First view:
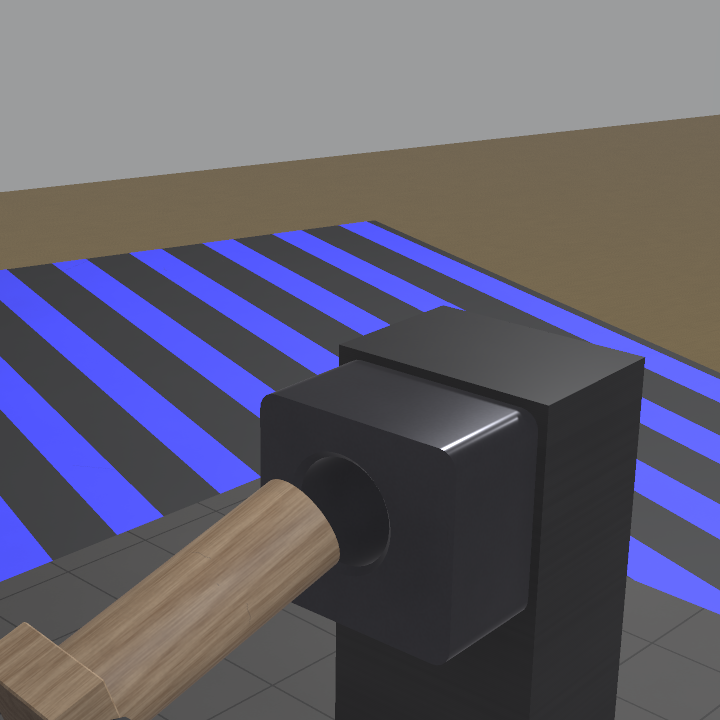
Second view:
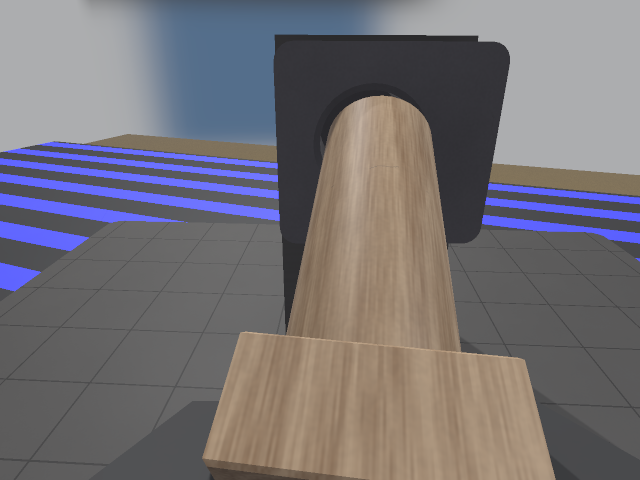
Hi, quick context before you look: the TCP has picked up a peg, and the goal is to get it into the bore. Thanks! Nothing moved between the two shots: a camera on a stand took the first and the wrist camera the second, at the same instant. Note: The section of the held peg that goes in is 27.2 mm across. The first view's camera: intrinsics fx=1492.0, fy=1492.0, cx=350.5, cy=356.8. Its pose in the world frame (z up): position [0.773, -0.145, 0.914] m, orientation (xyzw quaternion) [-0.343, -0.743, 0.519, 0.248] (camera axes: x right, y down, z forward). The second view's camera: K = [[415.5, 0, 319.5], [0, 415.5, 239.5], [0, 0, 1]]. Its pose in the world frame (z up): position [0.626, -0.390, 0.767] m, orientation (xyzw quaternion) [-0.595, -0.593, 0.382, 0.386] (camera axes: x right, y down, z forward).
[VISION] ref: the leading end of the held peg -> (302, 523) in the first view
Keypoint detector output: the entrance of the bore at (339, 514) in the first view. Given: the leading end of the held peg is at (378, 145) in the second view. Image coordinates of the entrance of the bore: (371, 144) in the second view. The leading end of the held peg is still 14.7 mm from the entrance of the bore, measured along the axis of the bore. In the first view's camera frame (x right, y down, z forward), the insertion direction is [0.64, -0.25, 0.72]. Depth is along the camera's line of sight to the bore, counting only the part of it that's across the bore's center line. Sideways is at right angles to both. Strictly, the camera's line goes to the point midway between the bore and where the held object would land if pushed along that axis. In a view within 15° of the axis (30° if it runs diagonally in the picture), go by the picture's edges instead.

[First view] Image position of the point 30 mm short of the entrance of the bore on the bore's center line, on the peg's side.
(260, 553)
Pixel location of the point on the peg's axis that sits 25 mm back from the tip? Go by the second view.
(376, 205)
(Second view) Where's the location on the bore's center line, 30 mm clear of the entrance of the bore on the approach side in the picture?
(386, 170)
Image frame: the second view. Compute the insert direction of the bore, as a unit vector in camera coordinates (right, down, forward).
[-0.01, -0.41, 0.91]
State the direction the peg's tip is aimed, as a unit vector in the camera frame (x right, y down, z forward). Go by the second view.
[0.12, -0.69, 0.71]
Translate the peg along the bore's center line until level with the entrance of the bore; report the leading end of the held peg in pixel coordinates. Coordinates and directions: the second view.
(371, 135)
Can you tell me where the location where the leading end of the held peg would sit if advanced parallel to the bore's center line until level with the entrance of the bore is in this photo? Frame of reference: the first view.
(339, 504)
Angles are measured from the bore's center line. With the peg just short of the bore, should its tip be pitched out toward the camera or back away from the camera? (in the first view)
Back away from the camera
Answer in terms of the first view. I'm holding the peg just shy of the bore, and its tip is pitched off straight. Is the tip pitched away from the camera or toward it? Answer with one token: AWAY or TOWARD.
TOWARD
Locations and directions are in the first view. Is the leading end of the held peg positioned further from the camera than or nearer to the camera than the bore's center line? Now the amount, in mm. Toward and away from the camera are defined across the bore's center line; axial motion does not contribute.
2 mm nearer
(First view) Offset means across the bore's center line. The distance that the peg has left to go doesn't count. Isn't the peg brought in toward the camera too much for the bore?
Yes
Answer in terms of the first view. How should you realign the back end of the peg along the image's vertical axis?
Tilt it up
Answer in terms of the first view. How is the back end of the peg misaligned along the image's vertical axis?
Tilted down
